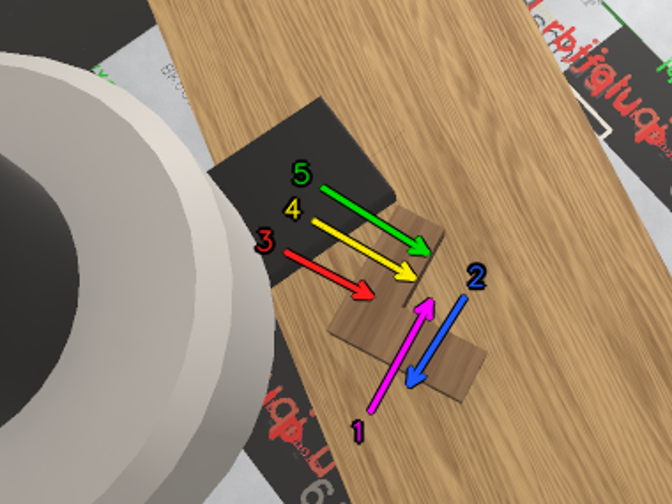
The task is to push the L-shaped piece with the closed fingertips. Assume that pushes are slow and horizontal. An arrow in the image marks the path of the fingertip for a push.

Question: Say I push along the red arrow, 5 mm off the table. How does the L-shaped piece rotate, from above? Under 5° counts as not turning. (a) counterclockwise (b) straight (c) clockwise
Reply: b
